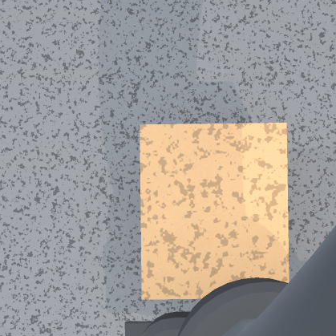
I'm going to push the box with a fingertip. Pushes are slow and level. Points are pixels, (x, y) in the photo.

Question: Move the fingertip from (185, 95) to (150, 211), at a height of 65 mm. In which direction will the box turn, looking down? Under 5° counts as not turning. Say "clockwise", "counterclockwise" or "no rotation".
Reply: counterclockwise

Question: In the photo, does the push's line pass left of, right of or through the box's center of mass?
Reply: Left of it

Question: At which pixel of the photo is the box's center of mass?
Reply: (212, 216)

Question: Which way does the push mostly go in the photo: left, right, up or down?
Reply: down
